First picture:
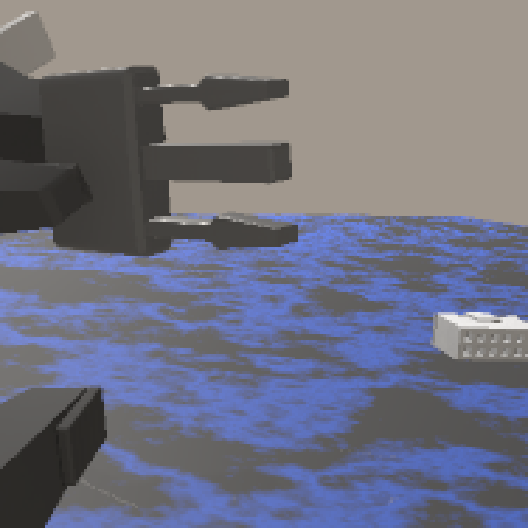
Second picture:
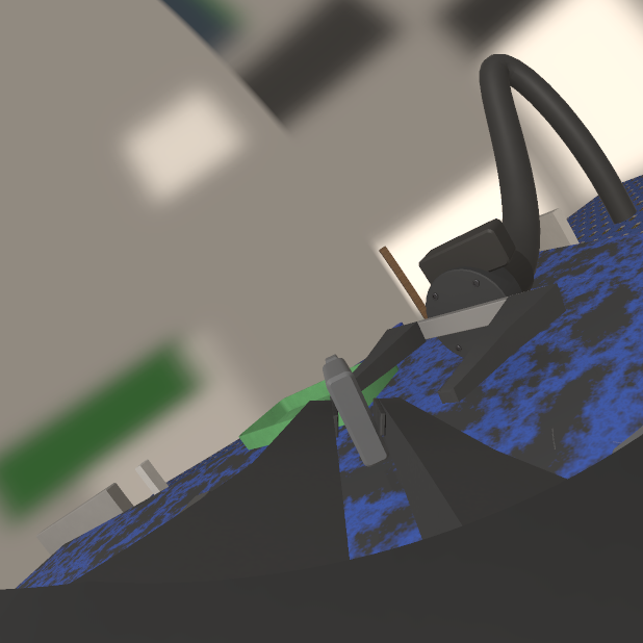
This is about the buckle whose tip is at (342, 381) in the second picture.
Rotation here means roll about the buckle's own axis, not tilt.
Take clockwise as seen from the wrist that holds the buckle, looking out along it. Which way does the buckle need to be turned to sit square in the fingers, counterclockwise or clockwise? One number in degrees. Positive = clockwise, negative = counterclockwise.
24
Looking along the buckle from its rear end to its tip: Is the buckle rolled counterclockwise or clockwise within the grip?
Counterclockwise
